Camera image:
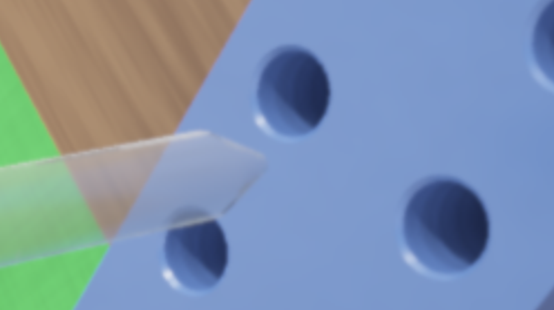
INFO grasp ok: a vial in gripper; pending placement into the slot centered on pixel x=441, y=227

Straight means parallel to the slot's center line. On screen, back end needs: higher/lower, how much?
Higher, 5°
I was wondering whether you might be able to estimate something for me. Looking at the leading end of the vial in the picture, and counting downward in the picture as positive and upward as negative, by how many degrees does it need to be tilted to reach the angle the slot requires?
+5°
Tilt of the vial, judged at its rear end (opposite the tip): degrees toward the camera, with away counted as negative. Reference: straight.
-3°
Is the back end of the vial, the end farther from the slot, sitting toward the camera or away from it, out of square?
Away from it
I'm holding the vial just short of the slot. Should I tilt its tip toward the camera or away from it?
Away from the camera.
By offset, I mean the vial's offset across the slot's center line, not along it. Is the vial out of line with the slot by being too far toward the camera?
No
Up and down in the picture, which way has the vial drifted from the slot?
Up
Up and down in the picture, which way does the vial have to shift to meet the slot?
Down
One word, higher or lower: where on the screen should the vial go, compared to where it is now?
lower
